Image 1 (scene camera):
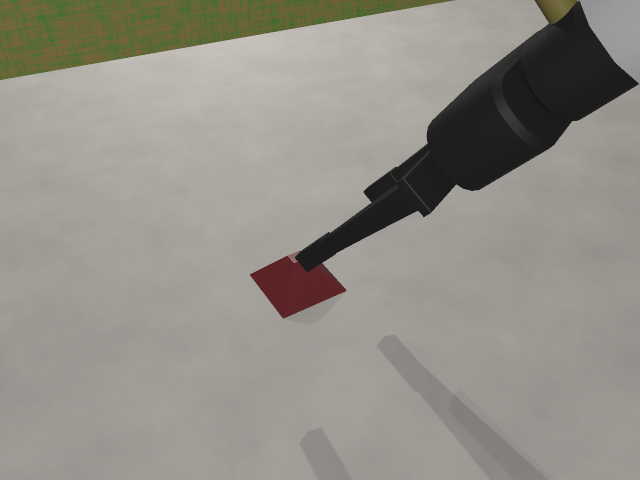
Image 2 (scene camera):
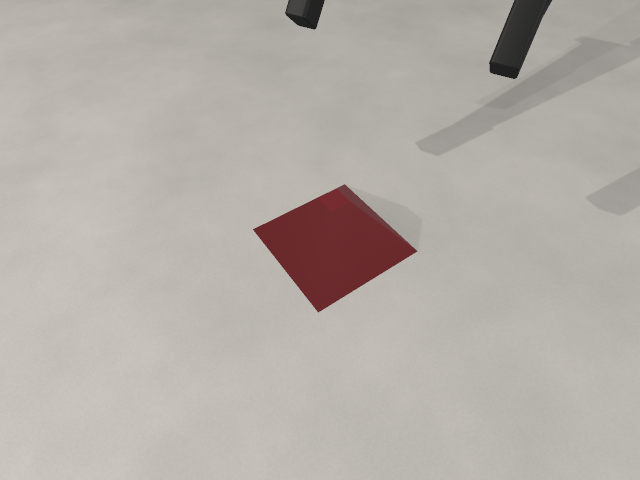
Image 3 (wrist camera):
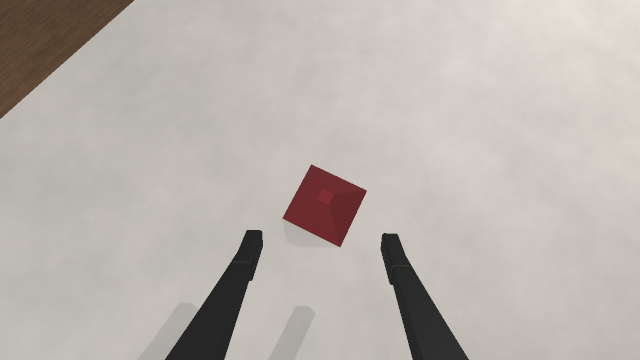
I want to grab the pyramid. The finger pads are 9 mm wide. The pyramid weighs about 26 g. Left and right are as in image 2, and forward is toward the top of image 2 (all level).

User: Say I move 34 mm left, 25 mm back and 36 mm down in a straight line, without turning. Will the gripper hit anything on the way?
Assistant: No
